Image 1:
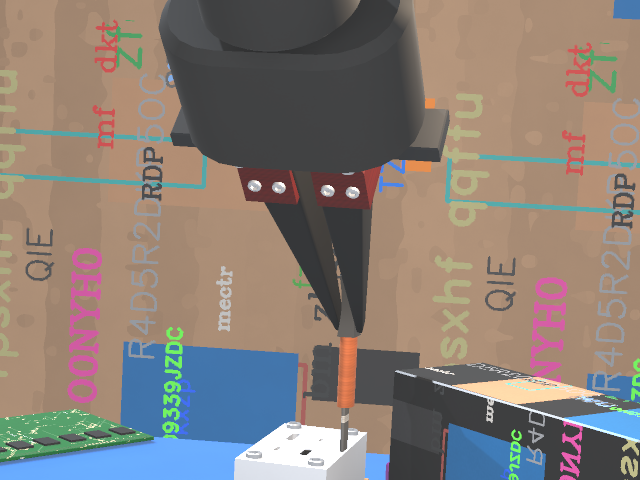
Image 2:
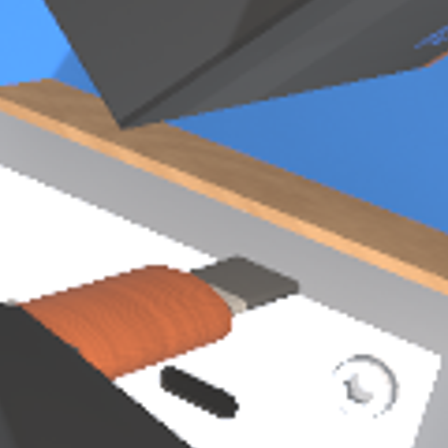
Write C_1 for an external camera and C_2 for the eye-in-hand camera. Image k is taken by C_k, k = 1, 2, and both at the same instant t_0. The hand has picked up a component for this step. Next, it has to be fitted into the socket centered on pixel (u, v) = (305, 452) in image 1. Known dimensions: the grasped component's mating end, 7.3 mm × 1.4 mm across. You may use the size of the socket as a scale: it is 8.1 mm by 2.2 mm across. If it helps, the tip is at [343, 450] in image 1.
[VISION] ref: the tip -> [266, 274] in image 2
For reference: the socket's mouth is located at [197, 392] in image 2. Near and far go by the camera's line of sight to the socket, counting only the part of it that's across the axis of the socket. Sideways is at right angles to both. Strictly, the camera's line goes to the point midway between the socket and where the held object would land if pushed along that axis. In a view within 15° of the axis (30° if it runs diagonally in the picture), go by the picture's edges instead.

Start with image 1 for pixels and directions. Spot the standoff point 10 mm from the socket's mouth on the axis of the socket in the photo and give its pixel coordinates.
[307, 425]

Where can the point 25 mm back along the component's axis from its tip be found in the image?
[346, 382]

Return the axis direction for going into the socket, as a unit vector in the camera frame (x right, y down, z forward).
[-0.05, 0.99, 0.09]

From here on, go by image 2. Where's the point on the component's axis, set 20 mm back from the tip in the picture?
[158, 310]

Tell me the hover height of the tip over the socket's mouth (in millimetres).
4

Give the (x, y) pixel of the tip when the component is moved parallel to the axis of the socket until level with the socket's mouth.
[282, 268]

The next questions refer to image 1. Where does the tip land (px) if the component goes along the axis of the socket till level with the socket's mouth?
[342, 459]

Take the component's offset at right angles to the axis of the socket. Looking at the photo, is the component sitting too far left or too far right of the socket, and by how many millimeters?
Too far right, 14 mm

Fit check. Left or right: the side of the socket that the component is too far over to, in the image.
Right

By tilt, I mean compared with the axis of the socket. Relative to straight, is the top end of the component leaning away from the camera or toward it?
It leans 2 degrees away from the camera.

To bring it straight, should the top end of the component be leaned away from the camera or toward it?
Lean it 2 degrees toward the camera.

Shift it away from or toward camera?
Away

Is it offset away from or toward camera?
Toward

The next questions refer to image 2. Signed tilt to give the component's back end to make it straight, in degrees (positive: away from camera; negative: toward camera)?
-2°
